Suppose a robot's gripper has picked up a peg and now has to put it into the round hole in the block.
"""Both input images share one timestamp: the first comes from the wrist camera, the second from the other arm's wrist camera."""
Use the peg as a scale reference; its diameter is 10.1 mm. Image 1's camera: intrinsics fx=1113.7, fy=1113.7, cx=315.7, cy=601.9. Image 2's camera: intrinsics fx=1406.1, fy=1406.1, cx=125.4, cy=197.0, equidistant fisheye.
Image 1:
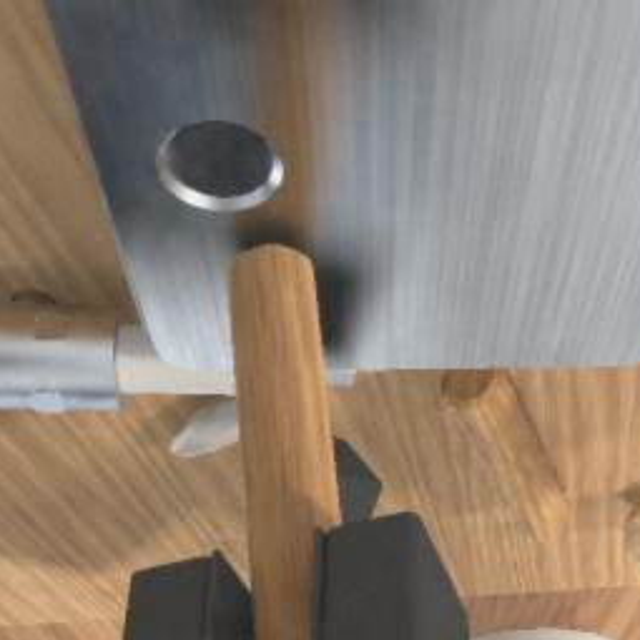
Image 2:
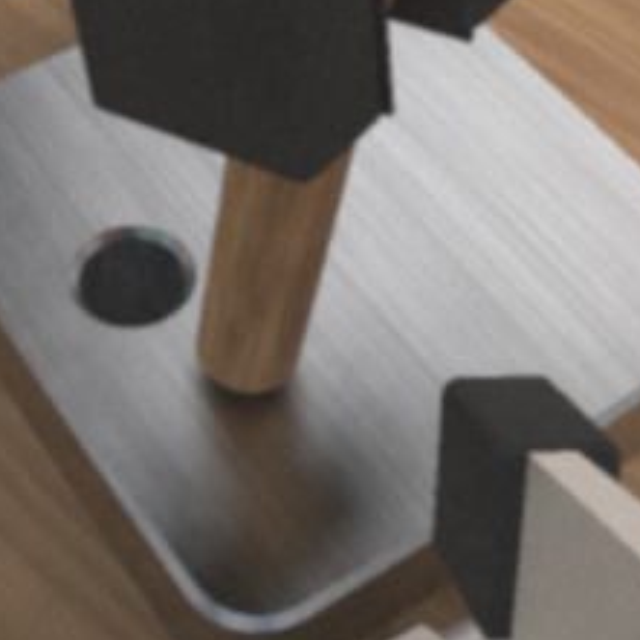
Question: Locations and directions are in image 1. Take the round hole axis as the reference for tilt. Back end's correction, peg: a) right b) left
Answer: b
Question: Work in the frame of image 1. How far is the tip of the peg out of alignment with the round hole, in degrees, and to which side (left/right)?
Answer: 6 degrees, left
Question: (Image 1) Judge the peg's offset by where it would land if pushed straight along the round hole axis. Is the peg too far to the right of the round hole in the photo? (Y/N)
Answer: Y
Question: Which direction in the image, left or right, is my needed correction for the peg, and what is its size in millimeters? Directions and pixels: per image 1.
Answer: Left, 6 mm
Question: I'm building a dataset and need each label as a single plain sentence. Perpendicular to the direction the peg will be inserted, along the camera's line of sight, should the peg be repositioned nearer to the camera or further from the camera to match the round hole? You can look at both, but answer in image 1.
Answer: It should be repositioned nearer to the camera.
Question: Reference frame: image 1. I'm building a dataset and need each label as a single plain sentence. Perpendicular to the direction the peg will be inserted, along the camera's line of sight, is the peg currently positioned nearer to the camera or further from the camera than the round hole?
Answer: It is positioned further from the camera.
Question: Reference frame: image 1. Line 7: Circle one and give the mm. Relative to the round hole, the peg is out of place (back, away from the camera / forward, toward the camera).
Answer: Back, away from the camera, 14 mm
